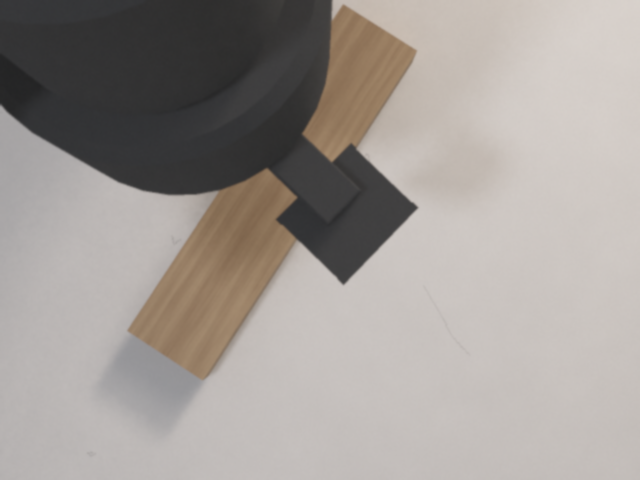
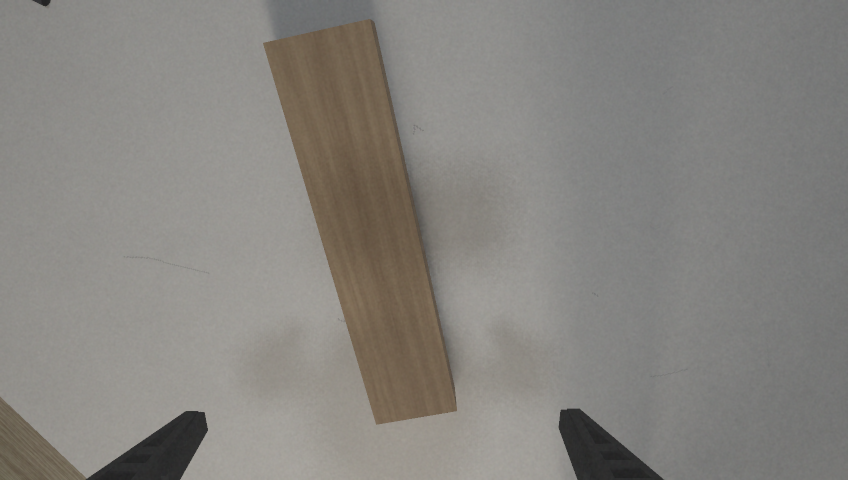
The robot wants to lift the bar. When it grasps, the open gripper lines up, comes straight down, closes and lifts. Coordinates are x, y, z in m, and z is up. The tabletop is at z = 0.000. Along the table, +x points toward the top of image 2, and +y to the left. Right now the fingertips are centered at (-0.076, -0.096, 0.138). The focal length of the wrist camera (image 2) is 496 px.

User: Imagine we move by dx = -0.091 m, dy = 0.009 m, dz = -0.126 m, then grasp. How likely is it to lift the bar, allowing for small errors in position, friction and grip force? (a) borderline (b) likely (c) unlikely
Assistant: b
